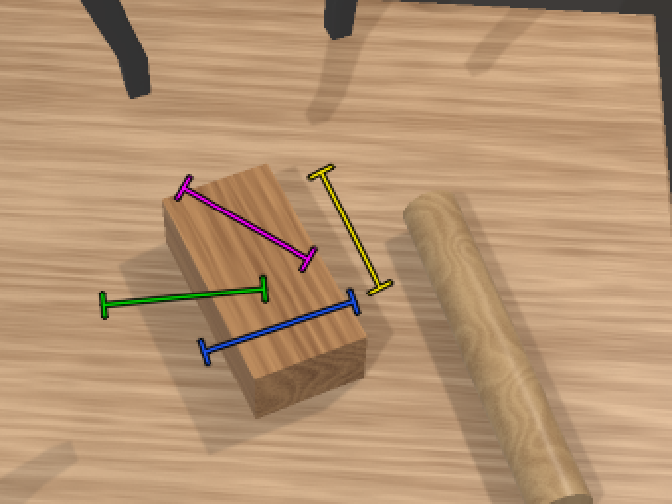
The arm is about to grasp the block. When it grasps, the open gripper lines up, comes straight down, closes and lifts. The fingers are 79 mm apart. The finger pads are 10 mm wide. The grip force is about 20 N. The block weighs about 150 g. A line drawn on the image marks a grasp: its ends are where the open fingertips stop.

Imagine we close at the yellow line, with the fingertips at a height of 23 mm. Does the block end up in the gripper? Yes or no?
No
